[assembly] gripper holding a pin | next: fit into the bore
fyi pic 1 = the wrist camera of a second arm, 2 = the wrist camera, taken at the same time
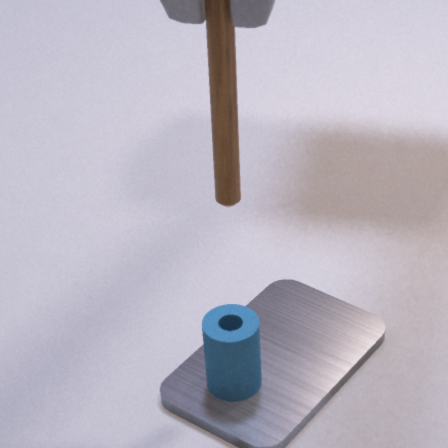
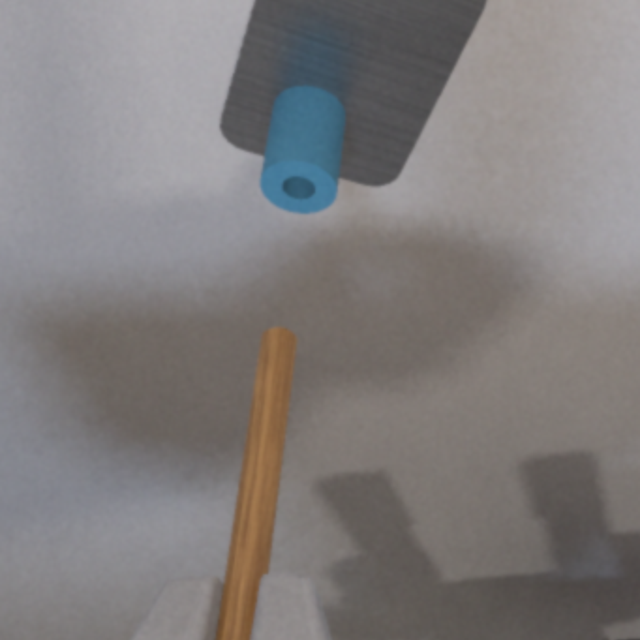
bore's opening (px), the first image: (230, 322)
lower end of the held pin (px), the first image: (228, 202)
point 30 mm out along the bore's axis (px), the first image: (220, 176)
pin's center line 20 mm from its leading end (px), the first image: (223, 87)
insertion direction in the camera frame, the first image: [0.00, 0.71, 0.70]
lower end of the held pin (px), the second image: (280, 333)
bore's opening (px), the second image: (298, 188)
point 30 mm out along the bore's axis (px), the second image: (271, 379)
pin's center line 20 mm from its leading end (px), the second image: (258, 487)
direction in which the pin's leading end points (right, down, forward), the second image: [-0.05, -0.79, 0.61]
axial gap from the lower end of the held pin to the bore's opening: 24 mm
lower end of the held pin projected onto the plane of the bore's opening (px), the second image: (301, 181)
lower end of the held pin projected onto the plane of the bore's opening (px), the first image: (235, 318)
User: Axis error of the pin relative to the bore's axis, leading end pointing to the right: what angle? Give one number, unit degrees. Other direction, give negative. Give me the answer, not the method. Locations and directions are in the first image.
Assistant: -1
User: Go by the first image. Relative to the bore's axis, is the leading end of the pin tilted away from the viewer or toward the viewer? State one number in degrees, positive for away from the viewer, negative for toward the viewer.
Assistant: -1
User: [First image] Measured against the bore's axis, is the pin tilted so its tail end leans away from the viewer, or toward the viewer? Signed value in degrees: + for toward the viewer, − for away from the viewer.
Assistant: -1
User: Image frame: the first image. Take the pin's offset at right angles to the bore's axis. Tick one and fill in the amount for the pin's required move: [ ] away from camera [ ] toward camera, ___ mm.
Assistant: Toward camera, 1 mm
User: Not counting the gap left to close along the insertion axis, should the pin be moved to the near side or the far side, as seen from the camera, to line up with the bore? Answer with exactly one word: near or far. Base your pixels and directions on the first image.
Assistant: near
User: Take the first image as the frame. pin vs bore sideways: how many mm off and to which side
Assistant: 1 mm, right
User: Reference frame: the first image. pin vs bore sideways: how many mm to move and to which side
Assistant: 1 mm, left
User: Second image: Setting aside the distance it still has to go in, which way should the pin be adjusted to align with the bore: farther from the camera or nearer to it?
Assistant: Farther
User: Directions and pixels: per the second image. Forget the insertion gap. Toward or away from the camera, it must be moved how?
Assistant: Away from the camera
